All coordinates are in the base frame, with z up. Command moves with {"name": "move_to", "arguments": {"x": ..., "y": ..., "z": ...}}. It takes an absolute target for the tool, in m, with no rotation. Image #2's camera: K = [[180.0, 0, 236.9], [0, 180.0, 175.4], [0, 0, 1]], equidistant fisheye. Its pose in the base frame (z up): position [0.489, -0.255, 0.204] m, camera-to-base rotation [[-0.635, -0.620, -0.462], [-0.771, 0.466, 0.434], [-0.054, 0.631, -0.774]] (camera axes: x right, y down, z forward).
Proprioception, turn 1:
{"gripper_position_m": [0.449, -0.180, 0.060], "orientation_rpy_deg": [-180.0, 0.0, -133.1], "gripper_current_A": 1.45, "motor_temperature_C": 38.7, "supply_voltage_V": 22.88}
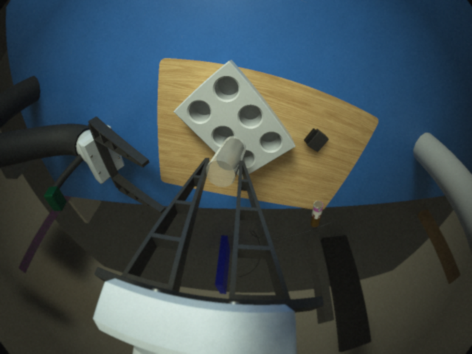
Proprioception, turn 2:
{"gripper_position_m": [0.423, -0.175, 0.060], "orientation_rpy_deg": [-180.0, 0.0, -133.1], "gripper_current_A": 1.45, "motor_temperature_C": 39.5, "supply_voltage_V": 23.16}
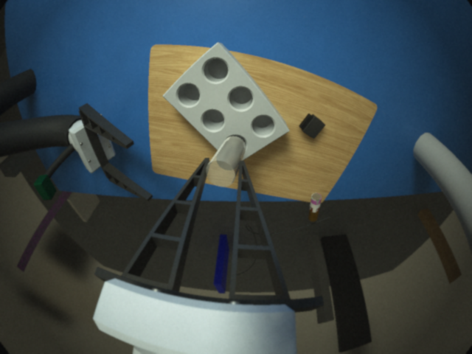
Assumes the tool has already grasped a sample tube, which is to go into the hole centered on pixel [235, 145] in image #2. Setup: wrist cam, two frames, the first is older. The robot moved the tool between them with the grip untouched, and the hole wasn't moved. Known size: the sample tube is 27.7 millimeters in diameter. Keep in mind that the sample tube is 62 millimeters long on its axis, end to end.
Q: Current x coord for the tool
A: 0.423 m

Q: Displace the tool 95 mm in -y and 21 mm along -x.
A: {"name": "move_to", "arguments": {"x": 0.402, "y": -0.270, "z": 0.060}}

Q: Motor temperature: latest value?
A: 39.5 C

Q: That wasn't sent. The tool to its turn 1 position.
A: {"name": "move_to", "arguments": {"x": 0.449, "y": -0.180, "z": 0.060}}
